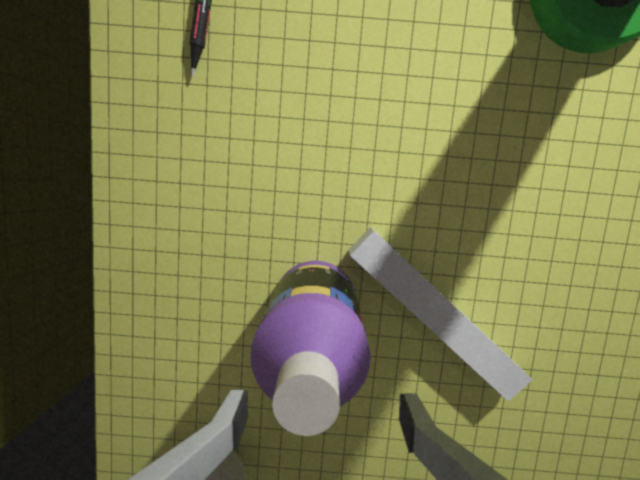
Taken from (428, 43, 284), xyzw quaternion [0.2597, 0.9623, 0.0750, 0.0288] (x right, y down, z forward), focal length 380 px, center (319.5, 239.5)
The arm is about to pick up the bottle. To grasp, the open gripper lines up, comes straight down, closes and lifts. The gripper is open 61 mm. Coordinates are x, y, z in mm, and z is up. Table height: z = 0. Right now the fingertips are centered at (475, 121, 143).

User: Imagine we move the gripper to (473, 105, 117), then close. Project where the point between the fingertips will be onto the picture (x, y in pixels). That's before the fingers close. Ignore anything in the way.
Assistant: (310, 342)

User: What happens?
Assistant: It slips out as the fingers close.

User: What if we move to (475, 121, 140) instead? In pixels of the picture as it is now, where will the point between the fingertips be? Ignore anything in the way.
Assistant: (323, 400)

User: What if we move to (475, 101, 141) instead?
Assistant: (298, 361)
